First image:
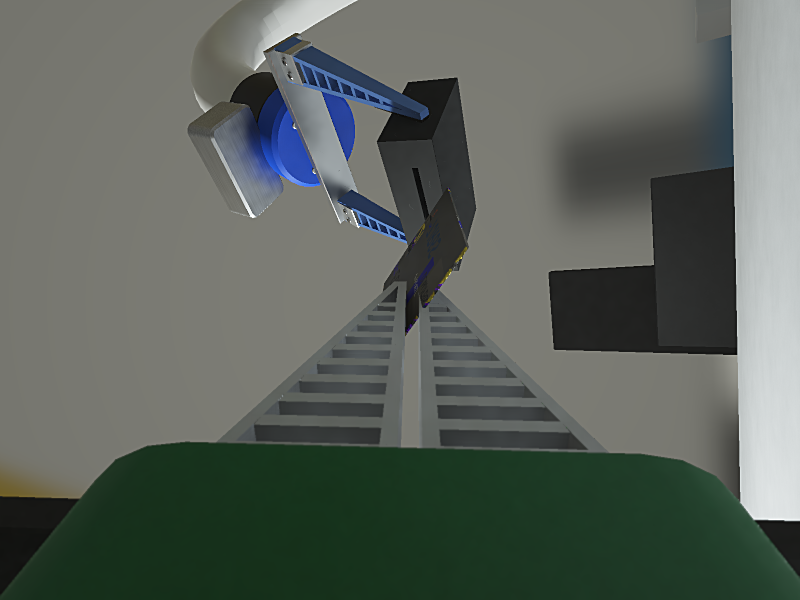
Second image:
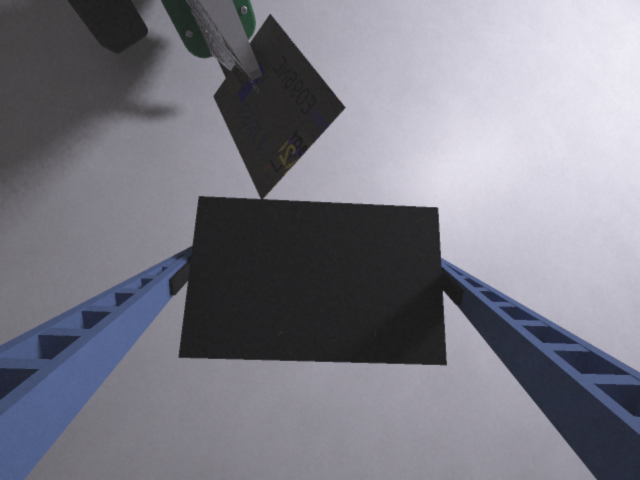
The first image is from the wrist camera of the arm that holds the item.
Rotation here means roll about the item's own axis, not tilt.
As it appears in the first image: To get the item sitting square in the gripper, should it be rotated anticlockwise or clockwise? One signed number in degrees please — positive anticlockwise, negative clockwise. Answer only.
31.6
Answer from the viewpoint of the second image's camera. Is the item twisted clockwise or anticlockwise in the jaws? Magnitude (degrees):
anticlockwise, 31.6°
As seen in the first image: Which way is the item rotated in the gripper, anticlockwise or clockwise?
clockwise
